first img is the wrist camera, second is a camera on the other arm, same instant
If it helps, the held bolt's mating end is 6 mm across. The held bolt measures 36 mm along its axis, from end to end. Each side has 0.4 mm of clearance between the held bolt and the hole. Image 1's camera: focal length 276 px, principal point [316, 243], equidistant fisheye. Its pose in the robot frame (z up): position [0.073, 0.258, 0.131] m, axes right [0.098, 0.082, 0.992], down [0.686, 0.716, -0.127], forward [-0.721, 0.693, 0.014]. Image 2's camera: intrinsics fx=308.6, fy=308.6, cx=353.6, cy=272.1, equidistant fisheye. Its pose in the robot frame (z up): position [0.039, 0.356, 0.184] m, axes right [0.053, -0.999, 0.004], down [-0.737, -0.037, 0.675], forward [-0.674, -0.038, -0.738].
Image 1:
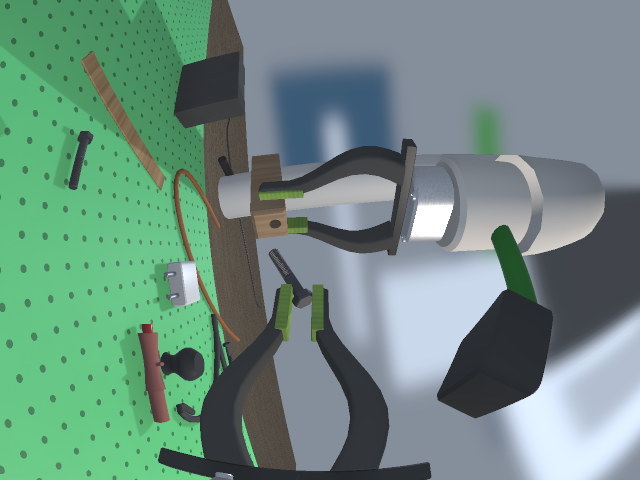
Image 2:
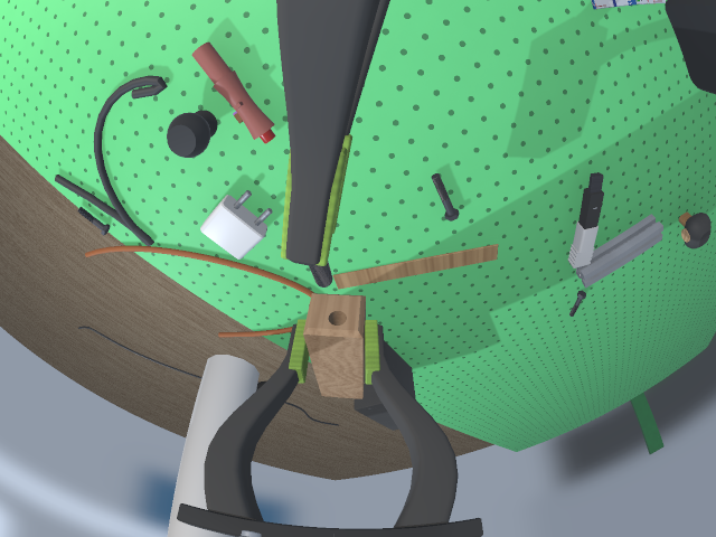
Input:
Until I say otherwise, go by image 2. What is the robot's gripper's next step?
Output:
Swing the held bolt's tail end 4° right and 21° to the far side, pivoting on its tip. Shift the held bolt 3.0 mm right and 3.3 mm to the near side. Then slide it straight in.

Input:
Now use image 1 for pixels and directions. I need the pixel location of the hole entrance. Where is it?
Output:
[275, 224]

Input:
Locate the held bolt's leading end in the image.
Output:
[273, 252]

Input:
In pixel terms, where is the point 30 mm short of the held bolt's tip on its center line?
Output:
[299, 293]

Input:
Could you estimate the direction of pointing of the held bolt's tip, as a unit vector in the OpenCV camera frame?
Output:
[-0.51, -0.63, 0.58]

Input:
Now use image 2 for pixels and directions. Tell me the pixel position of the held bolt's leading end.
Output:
[324, 279]

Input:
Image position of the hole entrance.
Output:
[337, 318]

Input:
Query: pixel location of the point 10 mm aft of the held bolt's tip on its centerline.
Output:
[319, 267]

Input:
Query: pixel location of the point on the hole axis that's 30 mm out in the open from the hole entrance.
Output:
[331, 260]

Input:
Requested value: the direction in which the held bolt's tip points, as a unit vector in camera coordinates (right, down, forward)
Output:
[0.04, 0.39, 0.92]

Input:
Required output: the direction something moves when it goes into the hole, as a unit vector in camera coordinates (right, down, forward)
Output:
[0.02, 0.69, 0.72]

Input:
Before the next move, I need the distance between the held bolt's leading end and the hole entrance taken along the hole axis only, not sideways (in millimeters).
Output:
18.3 mm

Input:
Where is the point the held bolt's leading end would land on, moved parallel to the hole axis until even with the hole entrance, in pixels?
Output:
[328, 312]

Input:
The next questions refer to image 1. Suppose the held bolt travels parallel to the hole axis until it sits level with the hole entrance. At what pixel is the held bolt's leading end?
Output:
[271, 229]
